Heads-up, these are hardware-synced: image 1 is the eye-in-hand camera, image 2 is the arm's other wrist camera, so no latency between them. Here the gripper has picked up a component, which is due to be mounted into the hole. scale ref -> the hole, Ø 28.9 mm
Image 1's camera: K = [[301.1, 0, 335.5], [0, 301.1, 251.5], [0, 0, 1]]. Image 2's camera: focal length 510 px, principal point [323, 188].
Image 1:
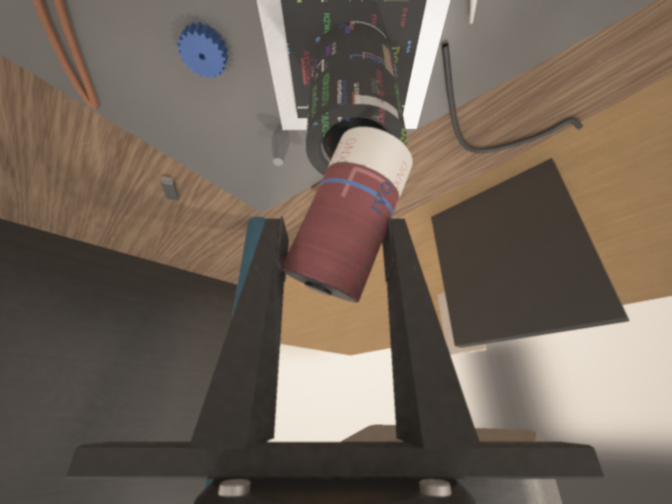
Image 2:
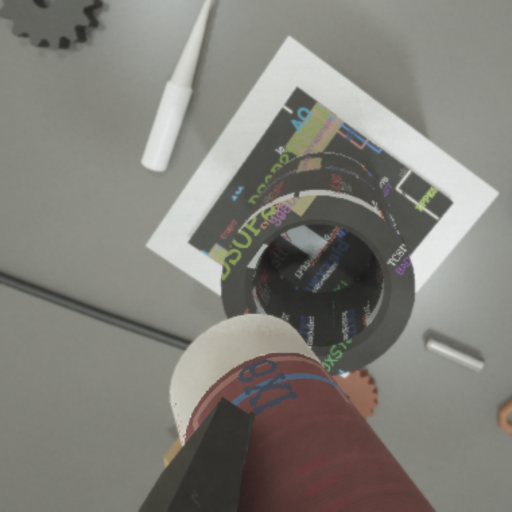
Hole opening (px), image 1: [356, 149]
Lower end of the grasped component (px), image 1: [376, 153]
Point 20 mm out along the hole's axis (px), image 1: [357, 186]
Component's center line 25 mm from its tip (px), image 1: [349, 216]
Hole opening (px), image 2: [317, 289]
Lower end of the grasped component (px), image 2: [241, 377]
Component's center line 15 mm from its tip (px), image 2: [268, 430]
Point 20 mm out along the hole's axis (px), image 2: [314, 336]
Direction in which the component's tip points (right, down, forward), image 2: [-0.43, -0.25, 0.87]
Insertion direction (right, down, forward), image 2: [0.02, -0.22, 0.97]
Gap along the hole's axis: 19 mm
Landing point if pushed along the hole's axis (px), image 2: [256, 327]
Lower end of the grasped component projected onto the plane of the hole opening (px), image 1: [372, 117]

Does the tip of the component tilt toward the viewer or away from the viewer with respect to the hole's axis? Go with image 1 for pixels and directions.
Toward

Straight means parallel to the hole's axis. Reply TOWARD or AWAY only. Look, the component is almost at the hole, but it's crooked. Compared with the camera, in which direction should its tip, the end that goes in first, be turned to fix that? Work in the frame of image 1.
AWAY

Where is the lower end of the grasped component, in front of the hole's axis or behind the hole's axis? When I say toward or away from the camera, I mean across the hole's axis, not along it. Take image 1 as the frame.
In front

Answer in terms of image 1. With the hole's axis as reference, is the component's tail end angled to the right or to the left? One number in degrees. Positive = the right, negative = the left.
-24

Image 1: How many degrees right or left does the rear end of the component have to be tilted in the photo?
24° right.
